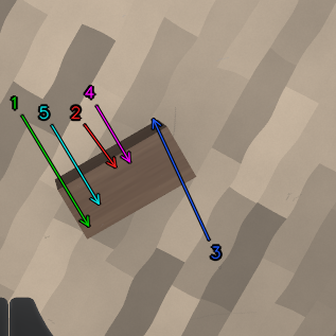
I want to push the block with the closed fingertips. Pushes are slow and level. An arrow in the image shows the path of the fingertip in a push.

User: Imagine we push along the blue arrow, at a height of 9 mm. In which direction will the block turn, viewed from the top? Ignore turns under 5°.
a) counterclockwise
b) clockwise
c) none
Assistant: a

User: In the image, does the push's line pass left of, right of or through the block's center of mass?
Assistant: Right of it
